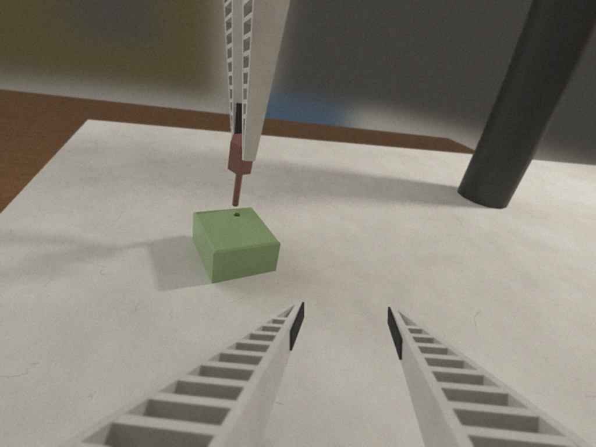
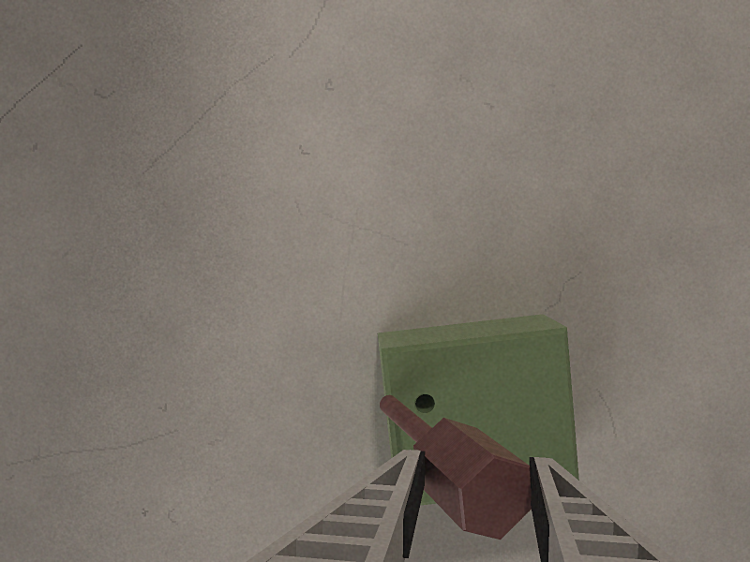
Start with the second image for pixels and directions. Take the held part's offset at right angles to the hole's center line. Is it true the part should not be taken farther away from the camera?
No
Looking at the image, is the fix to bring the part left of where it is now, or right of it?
The fix is to bring it right.
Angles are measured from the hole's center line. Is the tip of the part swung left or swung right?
It's swung left.
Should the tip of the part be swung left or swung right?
It should be swung right.
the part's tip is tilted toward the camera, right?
yes
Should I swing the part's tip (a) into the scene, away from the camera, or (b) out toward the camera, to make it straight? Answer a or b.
a
